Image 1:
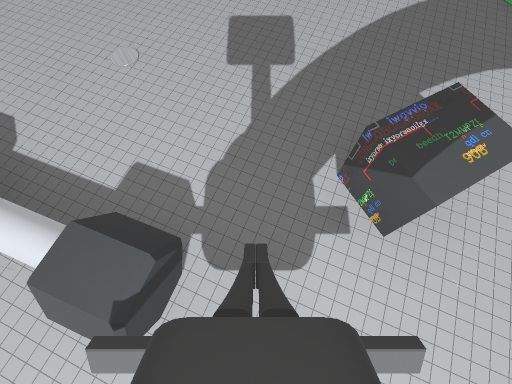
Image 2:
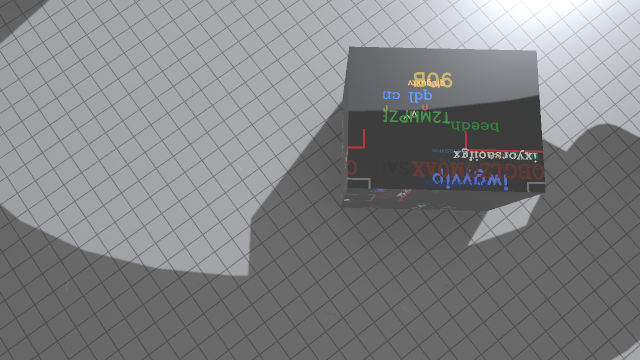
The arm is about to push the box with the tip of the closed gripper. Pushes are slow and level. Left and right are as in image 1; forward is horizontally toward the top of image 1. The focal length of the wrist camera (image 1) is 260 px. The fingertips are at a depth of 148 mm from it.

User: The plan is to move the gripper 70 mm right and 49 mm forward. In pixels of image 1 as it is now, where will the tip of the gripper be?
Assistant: (364, 179)

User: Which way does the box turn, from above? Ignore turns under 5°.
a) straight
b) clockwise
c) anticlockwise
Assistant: b

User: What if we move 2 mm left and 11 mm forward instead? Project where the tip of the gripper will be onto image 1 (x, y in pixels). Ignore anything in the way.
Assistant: (252, 237)

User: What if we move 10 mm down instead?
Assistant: (255, 259)
